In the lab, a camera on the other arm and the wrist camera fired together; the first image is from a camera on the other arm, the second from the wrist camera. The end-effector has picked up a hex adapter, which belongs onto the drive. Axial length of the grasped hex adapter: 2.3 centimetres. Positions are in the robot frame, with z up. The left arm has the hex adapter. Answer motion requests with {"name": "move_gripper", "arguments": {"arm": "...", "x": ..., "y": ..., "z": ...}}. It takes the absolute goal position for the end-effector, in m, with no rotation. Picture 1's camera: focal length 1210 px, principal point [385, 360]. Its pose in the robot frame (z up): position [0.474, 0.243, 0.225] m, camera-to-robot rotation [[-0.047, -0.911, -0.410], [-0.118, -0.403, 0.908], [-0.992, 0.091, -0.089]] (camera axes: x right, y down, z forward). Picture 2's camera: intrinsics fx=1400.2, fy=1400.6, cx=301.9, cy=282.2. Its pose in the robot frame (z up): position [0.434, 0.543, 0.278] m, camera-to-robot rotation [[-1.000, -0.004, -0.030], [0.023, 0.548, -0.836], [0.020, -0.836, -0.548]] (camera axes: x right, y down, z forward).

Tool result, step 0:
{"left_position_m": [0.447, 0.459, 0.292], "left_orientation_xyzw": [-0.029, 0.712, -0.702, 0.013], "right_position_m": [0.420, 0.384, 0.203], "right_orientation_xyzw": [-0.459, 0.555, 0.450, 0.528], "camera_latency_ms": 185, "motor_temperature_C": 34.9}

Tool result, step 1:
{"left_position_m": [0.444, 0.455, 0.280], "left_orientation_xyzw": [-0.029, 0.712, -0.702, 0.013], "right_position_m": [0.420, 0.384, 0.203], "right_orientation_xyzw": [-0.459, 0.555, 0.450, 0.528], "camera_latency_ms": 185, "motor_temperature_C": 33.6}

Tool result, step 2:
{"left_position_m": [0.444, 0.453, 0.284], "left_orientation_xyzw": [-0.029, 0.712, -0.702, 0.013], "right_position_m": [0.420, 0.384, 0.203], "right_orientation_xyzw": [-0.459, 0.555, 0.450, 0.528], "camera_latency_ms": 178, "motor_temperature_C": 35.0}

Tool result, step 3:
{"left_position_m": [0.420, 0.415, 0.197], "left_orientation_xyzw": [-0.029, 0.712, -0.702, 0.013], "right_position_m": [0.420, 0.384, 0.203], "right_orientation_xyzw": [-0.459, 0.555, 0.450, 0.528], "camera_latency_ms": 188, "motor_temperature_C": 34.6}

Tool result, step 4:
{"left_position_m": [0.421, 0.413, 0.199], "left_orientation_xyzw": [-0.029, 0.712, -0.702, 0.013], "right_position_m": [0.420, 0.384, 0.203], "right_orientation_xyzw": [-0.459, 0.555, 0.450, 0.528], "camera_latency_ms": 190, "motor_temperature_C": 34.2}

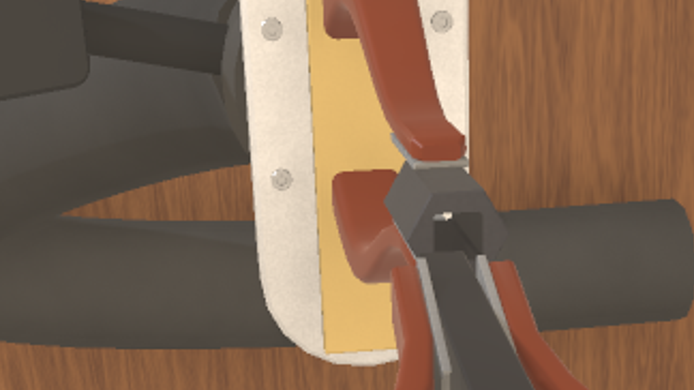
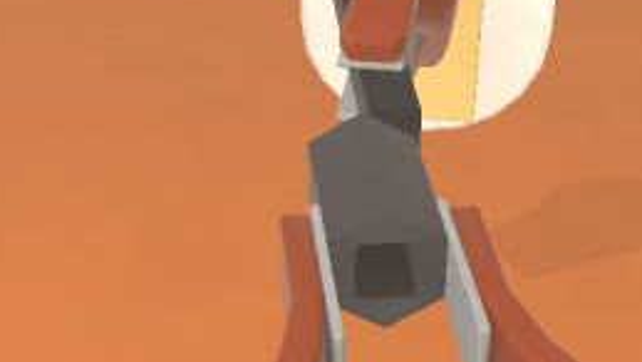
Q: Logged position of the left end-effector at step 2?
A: [0.444, 0.453, 0.284]
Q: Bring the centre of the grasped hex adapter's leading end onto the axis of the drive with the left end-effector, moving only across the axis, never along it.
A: {"name": "move_gripper", "arguments": {"arm": "left", "x": 0.417, "y": 0.413, "z": 0.202}}
